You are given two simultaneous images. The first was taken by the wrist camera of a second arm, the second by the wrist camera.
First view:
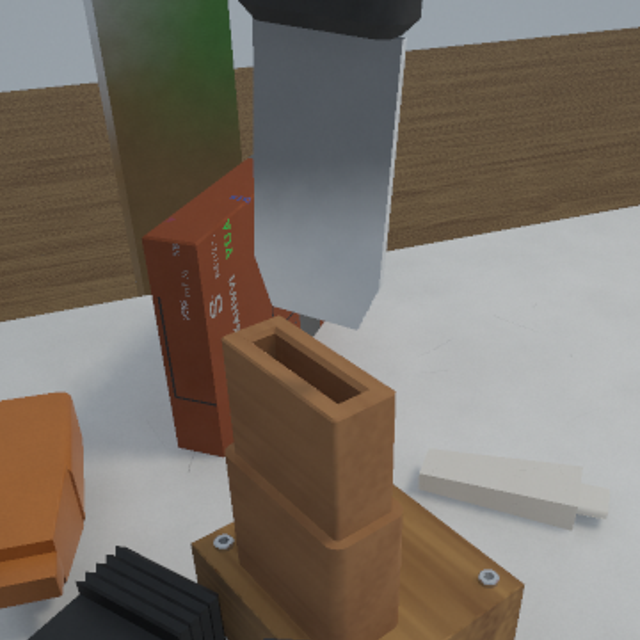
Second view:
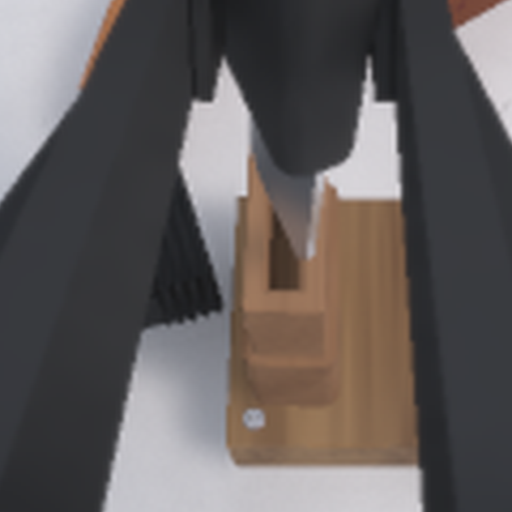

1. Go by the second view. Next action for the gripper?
Swing the gripped putty knife's rear end 4° to the left and 2° further from the camera, pivoting on its tip. Turn it 25° clockwise, as seen from its rear end. Move the gripped putty knife 4 mm further from the camera. Then slide it straight in.
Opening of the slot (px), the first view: (304, 362)
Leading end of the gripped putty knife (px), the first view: (314, 317)
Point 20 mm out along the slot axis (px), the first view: (298, 251)
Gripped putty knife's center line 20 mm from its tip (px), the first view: (320, 191)
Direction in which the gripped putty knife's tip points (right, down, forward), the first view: [-0.06, 0.80, 0.59]
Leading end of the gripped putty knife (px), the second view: (280, 216)
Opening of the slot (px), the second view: (285, 218)
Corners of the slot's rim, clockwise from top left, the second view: (272, 152), (301, 152), (298, 288), (267, 287)
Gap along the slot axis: 10 mm
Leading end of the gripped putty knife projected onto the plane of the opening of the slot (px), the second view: (282, 240)
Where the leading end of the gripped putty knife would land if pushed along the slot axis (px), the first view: (317, 372)
